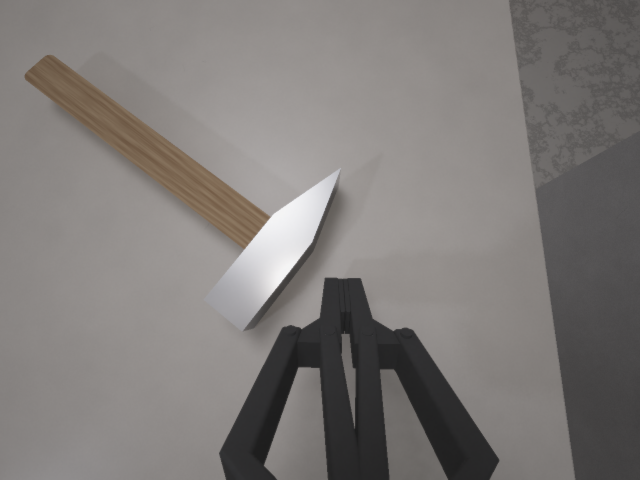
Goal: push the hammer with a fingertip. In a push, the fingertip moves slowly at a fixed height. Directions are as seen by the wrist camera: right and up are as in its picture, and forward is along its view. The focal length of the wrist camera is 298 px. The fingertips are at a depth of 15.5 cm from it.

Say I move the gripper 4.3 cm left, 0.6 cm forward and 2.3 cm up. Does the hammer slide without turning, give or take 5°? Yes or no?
Yes
